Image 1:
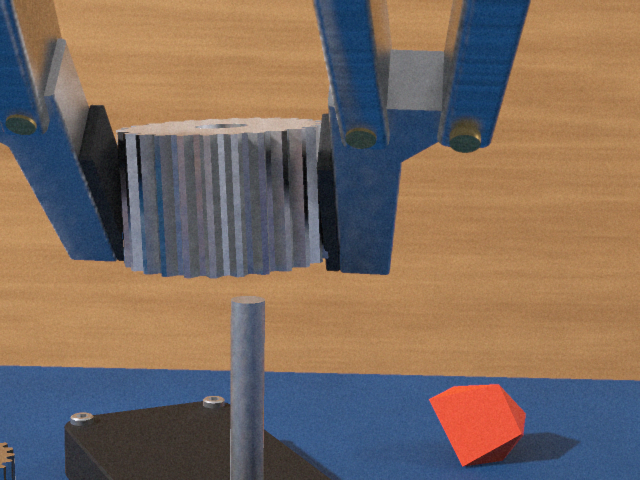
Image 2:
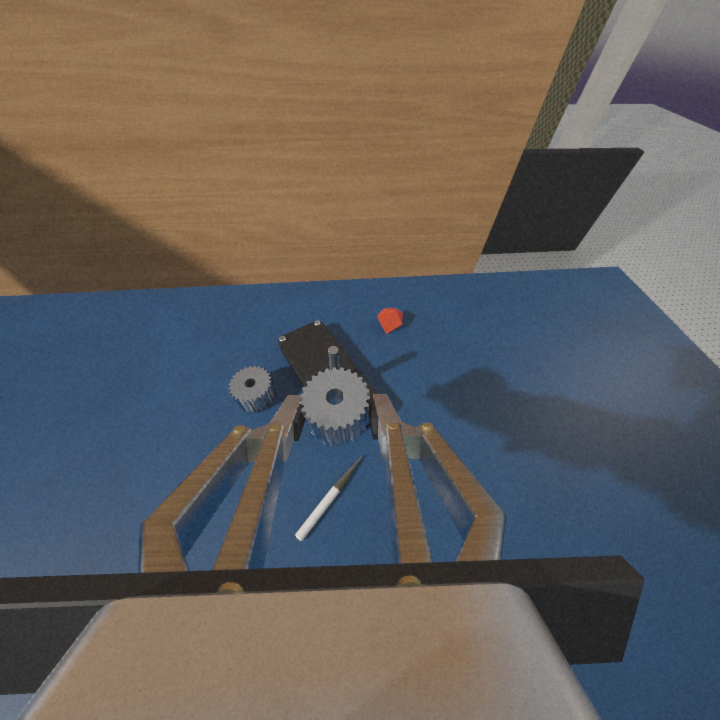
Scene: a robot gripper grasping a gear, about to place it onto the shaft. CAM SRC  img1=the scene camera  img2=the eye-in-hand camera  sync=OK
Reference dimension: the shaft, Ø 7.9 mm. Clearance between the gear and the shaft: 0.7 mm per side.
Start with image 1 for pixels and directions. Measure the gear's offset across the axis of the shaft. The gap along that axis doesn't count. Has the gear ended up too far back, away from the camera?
No
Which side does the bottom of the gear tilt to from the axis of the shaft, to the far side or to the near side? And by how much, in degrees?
near side, 1°
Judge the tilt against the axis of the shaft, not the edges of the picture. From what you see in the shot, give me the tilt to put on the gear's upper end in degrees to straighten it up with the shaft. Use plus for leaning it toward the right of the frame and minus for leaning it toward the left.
3°
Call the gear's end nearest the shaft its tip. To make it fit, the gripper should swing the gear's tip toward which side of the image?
Left
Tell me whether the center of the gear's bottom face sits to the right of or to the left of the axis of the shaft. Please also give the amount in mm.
left, 4.1 mm
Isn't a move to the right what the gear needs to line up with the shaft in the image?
Yes
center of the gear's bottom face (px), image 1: [227, 257]
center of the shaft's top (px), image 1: [248, 299]
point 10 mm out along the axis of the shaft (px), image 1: [248, 257]
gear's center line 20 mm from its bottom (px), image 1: [222, 144]
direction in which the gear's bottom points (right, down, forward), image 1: [0.03, 0.98, 0.17]
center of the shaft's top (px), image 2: [333, 349]
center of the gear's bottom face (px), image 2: [338, 415]
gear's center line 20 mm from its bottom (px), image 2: [335, 399]
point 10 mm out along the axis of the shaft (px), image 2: [332, 341]
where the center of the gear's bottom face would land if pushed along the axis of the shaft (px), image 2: [340, 430]
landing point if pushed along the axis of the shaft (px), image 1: [227, 381]
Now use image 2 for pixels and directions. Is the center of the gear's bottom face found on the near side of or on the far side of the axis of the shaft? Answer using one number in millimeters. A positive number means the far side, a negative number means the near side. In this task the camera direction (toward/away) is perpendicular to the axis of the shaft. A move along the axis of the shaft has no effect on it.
-64.8
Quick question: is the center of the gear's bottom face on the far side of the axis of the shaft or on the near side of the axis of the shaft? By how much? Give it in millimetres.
near side, 64.8 mm
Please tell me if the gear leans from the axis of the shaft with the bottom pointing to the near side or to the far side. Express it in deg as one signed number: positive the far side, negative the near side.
-1
